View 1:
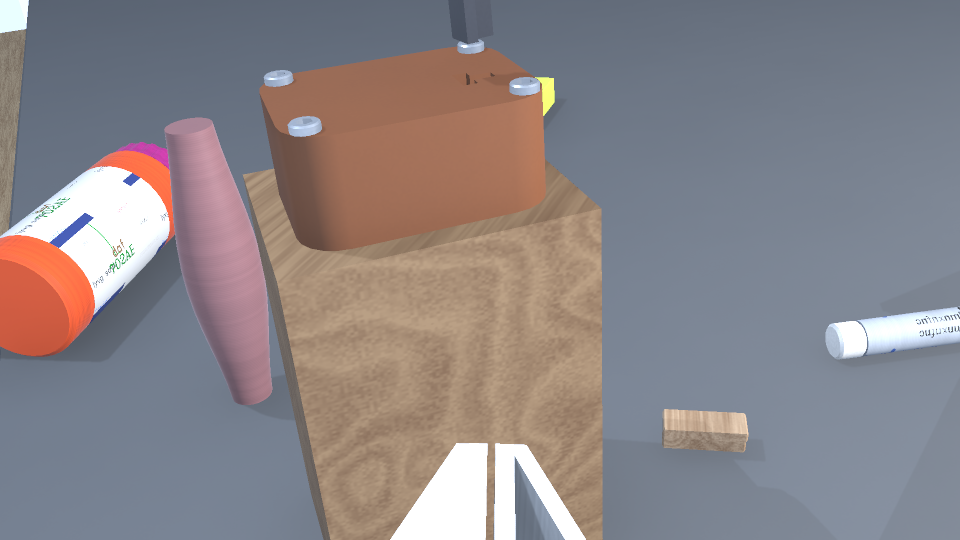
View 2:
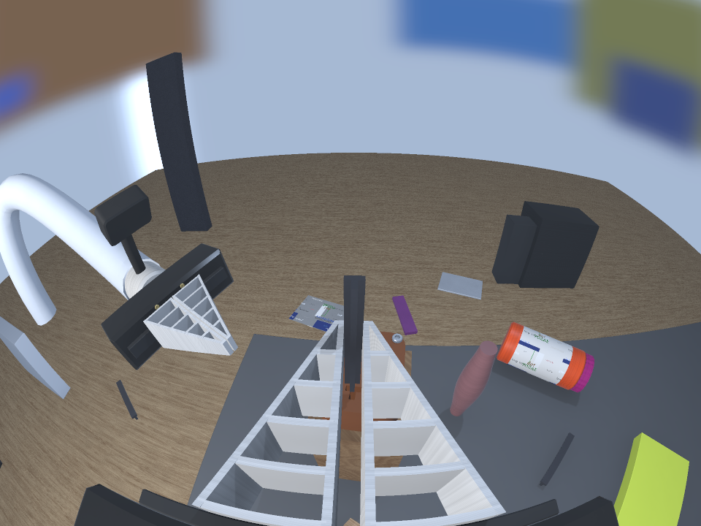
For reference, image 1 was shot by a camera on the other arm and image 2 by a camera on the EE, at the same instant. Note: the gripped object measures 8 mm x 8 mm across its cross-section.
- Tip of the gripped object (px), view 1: (475, 37)
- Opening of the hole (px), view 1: (475, 77)
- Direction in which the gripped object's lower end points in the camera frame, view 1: [0.10, 0.88, 0.46]
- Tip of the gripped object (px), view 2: (352, 385)
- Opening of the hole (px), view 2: (352, 392)
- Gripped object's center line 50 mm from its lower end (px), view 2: (353, 318)
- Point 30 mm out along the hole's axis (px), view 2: (351, 361)
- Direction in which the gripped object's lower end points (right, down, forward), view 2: [-0.01, 0.83, 0.56]
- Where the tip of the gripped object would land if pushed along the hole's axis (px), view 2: (352, 394)
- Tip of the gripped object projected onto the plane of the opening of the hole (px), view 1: (478, 76)
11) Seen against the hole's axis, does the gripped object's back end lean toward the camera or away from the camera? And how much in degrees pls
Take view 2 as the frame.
Away, 1°
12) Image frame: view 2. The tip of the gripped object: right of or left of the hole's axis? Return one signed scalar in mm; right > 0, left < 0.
-0.1
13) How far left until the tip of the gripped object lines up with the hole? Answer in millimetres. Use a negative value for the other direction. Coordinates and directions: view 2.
-0.1
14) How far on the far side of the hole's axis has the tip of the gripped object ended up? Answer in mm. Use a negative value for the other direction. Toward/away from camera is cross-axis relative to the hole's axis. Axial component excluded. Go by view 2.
-0.8
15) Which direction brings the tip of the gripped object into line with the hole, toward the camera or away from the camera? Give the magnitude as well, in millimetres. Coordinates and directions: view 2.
Away, 0.8 mm
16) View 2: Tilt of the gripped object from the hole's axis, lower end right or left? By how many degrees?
Left, 2°
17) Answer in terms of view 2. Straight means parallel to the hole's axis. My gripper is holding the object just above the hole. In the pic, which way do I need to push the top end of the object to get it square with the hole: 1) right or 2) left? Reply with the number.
2
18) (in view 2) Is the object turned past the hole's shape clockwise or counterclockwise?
counterclockwise
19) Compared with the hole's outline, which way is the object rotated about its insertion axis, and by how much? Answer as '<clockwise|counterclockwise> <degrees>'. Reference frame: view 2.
counterclockwise 8
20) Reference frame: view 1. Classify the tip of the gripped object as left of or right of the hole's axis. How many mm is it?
Right, 0.8 mm
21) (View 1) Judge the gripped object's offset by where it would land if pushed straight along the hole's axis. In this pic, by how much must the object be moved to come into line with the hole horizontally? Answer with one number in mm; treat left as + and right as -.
+0.8 mm
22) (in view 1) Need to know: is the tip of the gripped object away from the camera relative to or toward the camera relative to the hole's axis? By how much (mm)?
Away, 0.3 mm
